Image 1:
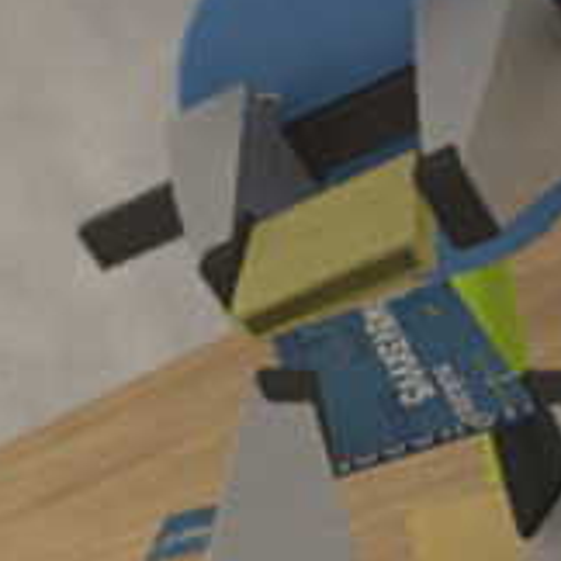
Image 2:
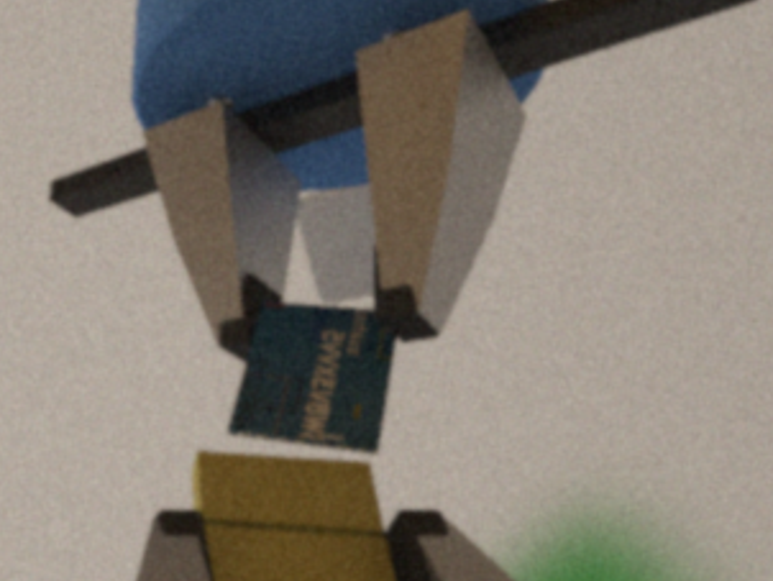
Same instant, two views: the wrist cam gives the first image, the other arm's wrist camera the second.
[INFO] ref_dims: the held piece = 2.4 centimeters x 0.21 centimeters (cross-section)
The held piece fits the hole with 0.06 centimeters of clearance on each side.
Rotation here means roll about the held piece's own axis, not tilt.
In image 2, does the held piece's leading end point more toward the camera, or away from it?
Toward
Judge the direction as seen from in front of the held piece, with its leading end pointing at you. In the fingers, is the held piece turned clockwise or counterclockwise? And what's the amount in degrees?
Clockwise, 23°
